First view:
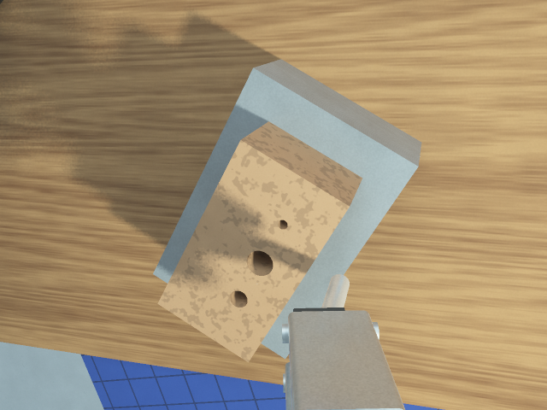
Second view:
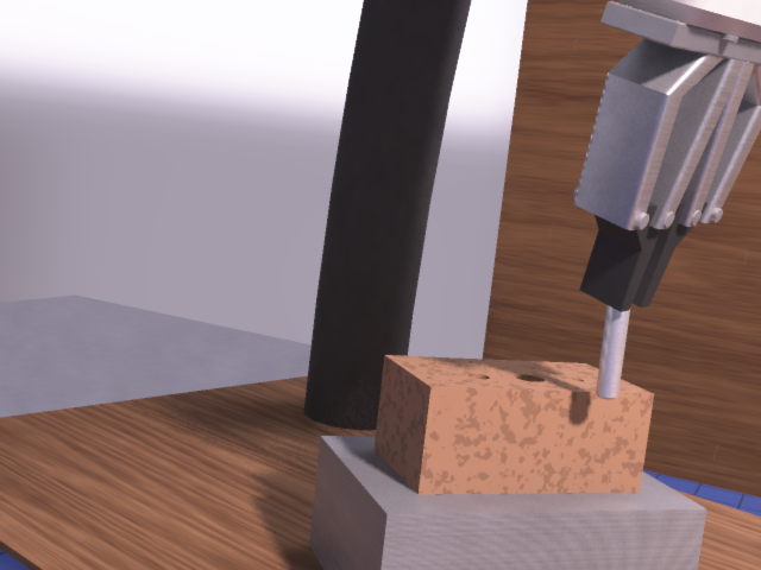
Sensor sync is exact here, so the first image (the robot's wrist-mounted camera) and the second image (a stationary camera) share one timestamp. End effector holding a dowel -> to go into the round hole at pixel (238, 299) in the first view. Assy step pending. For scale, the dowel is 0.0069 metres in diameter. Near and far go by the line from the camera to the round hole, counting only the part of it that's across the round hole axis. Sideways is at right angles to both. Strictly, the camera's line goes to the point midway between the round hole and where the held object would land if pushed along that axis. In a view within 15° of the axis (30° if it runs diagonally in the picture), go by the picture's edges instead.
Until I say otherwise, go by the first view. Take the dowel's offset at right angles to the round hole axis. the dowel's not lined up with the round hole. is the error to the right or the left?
to the right

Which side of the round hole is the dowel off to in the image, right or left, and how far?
Right, 30.0 mm

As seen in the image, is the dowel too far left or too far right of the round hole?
Too far right

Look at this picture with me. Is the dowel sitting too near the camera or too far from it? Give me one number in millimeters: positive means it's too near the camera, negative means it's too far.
+29.2 mm

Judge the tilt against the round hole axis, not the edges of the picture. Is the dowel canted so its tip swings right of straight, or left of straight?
Left
